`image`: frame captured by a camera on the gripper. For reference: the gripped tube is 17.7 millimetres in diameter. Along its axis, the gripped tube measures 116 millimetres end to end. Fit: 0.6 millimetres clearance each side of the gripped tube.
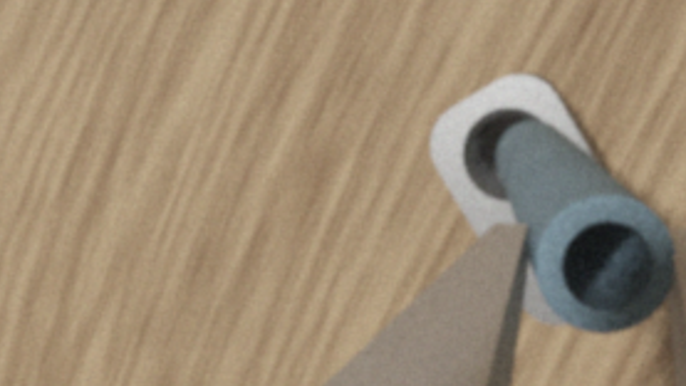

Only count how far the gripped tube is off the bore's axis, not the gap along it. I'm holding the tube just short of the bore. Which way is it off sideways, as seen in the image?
Right.
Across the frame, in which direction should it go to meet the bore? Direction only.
left
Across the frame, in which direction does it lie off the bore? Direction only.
right
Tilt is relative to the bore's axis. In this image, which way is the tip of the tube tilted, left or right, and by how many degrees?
Left, 8.2 degrees
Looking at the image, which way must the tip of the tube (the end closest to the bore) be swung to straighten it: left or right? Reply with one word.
right
